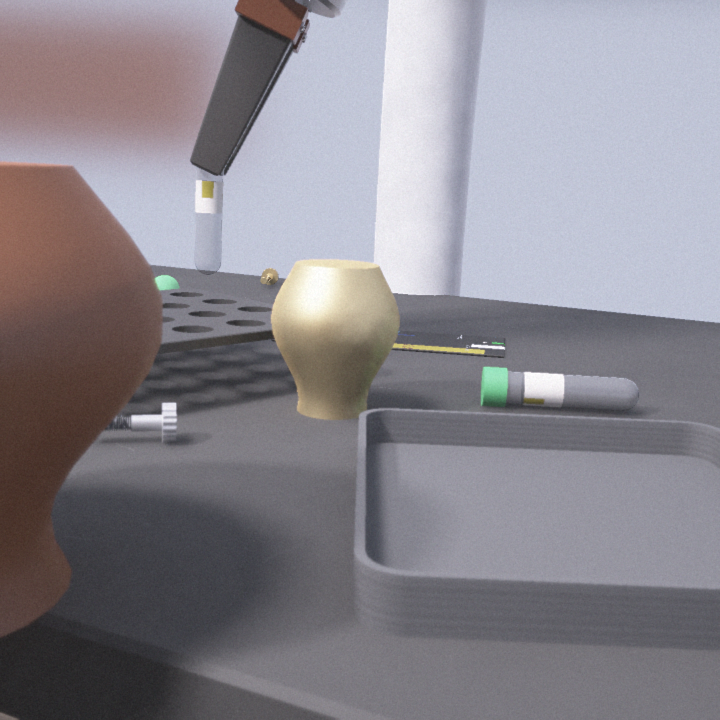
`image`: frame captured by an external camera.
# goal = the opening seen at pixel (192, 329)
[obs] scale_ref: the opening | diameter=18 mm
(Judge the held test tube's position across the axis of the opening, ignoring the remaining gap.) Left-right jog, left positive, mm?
6.9 mm

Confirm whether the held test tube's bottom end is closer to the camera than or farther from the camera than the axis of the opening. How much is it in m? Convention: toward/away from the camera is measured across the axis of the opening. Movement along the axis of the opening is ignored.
Hard to tell from this view: probably between 0.1100 m farther and 0.1200 m farther. I'd look again from closer, or from another side.
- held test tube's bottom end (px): x=207, y=274
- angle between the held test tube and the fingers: 23°
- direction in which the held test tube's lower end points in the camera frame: [-0.05, 0.98, 0.19]
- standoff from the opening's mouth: 0.0102 m
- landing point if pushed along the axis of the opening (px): x=207, y=293
